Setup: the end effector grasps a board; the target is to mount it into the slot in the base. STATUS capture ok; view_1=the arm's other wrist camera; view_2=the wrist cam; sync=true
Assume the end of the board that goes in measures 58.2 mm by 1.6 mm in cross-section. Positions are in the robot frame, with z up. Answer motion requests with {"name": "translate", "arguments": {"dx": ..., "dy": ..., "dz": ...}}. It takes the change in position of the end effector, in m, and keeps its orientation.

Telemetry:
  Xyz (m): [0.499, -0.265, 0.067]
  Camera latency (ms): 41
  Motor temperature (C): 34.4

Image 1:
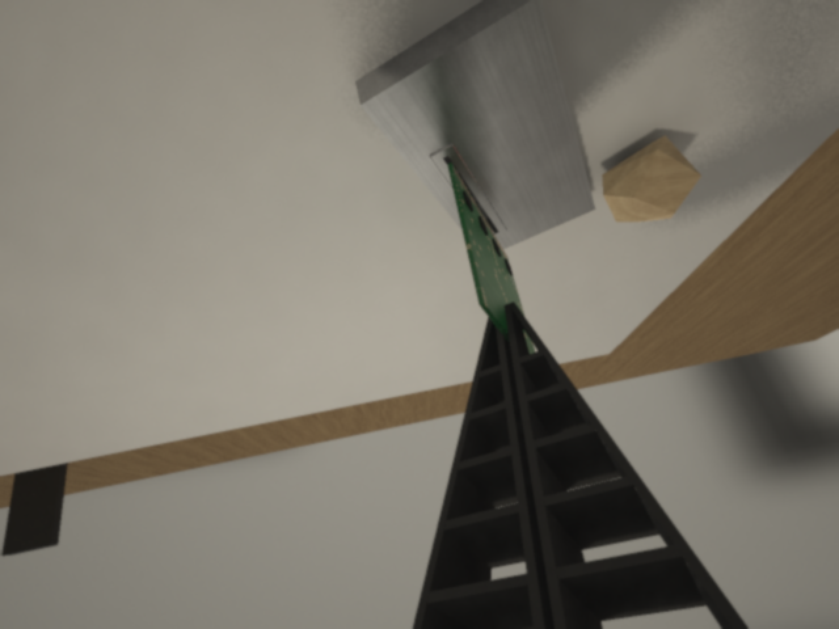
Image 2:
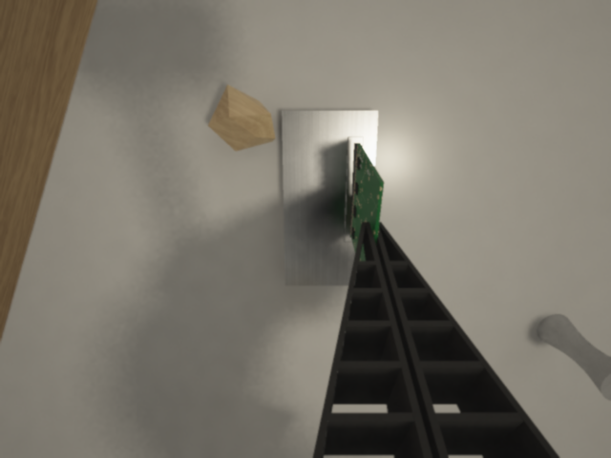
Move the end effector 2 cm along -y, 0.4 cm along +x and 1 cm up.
{"name": "translate", "arguments": {"dx": 0.004, "dy": -0.020, "dz": 0.010}}
